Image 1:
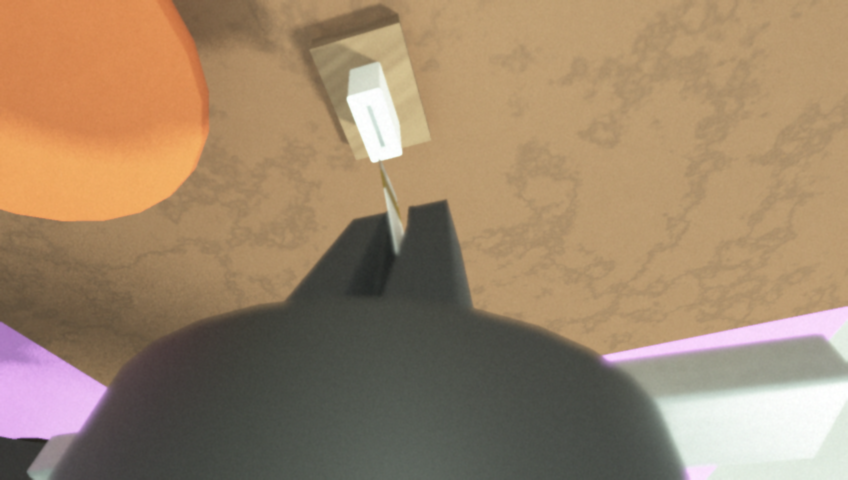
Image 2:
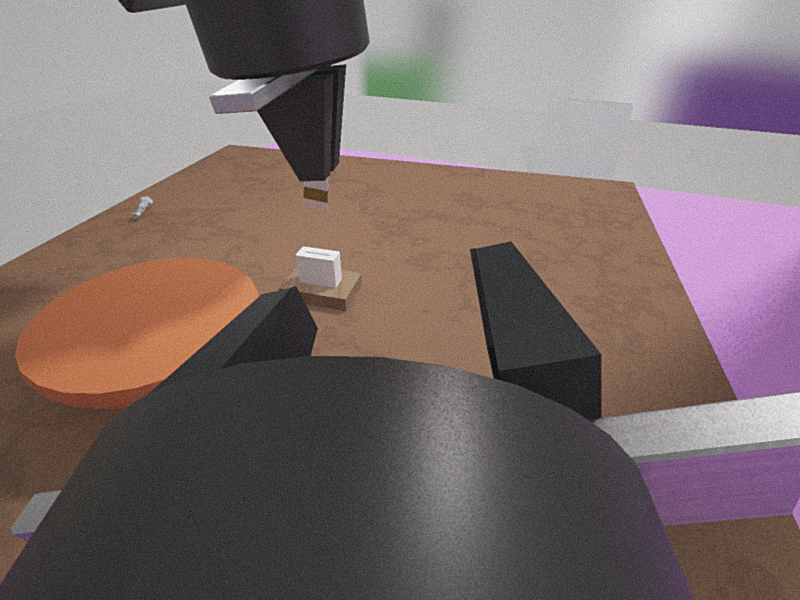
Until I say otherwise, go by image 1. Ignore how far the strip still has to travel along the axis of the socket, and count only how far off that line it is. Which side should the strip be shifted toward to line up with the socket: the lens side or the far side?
the far side
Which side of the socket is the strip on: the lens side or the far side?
the lens side
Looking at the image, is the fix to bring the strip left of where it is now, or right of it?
The fix is to bring it left.
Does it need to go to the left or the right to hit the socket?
left
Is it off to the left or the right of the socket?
right
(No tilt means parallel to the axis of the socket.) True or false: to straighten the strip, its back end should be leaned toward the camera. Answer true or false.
true
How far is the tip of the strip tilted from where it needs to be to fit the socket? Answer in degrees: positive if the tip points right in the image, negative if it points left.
-6°
